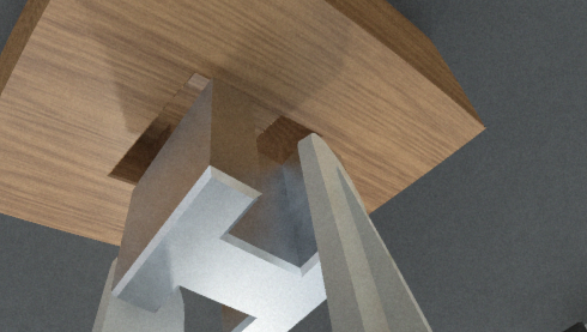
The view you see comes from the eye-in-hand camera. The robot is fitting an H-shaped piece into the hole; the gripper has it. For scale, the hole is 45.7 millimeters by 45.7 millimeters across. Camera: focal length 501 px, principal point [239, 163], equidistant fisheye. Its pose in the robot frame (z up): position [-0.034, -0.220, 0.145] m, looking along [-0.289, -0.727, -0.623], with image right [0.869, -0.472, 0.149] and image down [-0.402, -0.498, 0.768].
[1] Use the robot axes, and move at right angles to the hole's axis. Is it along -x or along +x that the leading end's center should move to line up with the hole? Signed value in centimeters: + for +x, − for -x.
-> -0.7

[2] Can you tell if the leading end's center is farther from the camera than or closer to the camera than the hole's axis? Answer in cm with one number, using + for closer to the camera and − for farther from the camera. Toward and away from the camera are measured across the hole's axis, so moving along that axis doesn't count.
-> 0.6

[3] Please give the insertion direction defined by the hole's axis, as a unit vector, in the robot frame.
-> [0.00, 0.00, -1.00]

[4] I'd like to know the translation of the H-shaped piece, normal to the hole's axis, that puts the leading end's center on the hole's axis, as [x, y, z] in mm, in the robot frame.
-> [-7.2, -3.7, 0.0]

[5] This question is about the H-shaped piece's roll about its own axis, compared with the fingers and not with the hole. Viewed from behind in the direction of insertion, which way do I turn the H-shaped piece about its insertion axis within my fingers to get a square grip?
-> Clockwise

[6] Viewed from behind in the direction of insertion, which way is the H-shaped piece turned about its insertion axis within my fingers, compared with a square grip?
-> Anticlockwise

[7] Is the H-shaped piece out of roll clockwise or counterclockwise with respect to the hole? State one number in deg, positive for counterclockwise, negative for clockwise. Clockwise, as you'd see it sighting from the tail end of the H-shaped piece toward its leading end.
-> 3

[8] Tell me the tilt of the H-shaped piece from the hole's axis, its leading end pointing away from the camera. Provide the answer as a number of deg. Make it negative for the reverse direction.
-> 18

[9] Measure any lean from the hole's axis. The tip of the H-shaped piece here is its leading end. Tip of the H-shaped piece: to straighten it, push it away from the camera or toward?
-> Toward
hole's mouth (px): [214, 155]
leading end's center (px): [234, 170]
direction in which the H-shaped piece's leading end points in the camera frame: [-0.03, -0.55, 0.83]
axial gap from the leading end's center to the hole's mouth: 1.2 cm
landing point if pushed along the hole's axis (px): [229, 138]
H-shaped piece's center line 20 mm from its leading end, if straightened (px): [246, 233]
